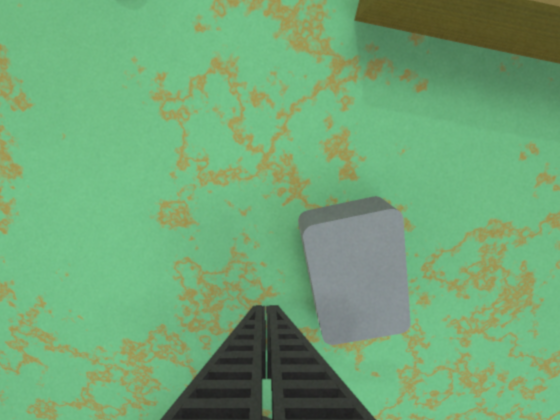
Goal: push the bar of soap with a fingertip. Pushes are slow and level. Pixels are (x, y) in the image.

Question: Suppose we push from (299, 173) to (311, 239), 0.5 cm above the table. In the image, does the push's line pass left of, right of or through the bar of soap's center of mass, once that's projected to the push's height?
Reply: Left of it

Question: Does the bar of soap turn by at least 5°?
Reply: Yes.
